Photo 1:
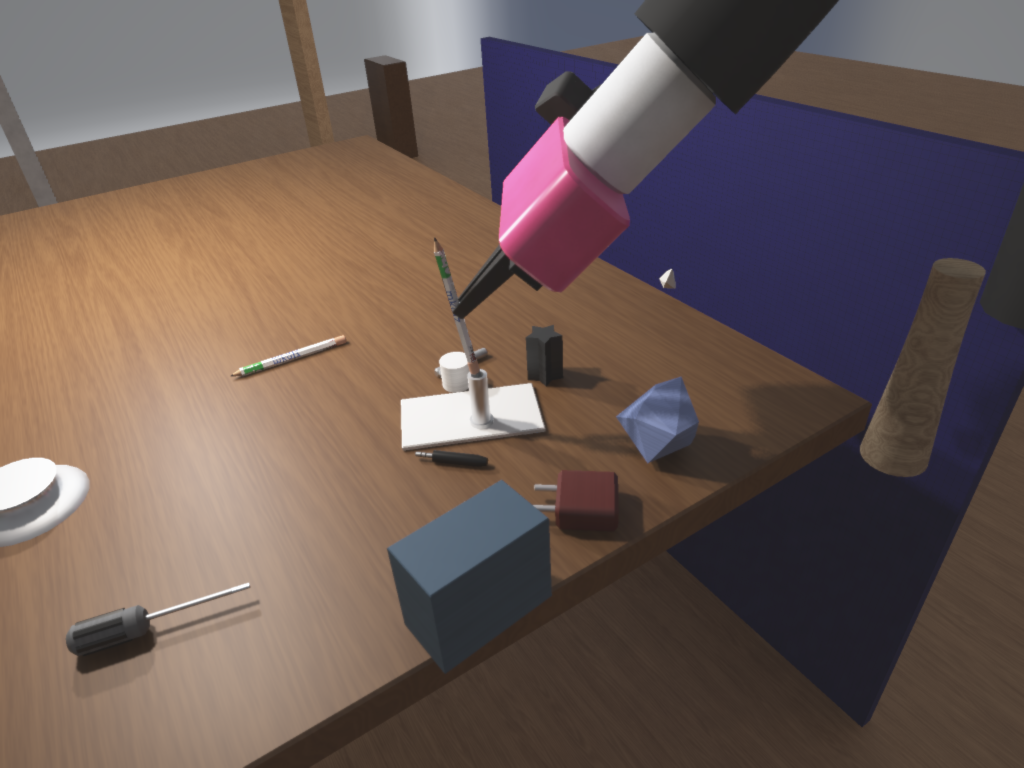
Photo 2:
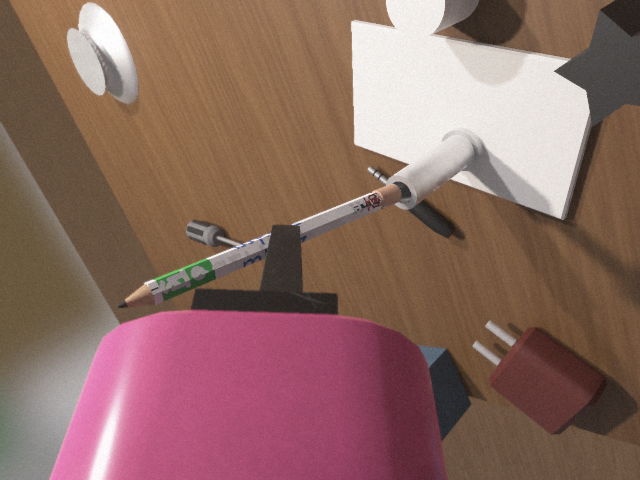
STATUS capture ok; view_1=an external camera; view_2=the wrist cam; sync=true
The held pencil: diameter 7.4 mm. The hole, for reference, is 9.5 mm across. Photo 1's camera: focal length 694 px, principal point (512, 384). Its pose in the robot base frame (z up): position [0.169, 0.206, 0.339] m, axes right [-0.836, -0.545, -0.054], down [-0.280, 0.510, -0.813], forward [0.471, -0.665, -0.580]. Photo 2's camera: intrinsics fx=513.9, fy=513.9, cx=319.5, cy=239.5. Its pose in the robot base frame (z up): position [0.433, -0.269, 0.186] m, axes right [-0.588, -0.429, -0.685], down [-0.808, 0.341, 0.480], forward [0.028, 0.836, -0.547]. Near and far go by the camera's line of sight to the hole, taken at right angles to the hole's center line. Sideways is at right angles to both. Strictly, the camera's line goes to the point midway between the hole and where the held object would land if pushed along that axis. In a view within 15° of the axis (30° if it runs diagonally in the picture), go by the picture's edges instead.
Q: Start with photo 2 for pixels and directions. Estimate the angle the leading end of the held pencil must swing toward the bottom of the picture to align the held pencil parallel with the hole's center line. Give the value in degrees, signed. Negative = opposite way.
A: -10
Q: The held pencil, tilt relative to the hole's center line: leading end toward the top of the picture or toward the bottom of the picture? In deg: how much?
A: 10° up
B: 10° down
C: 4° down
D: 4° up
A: B
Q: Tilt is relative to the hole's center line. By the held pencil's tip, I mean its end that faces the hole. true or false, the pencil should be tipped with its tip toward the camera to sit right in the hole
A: false
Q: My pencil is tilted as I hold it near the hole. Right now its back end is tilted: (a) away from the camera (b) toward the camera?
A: a
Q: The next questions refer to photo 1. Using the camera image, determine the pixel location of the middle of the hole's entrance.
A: (477, 374)
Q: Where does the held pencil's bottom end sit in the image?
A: (475, 372)
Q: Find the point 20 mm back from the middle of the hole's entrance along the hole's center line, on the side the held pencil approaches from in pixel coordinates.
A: (474, 351)
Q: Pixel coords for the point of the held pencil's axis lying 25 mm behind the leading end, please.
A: (466, 343)
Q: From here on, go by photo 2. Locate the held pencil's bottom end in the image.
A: (396, 192)
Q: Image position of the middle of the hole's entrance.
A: (401, 192)
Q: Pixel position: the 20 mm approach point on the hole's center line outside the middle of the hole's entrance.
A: (367, 216)
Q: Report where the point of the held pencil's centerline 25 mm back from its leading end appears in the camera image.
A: (345, 213)
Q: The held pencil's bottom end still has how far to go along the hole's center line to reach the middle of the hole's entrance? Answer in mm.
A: 1.6 mm
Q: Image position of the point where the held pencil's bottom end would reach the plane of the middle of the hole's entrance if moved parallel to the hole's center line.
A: (398, 190)
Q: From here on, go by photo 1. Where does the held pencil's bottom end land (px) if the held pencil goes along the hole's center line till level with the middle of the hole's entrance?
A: (475, 374)
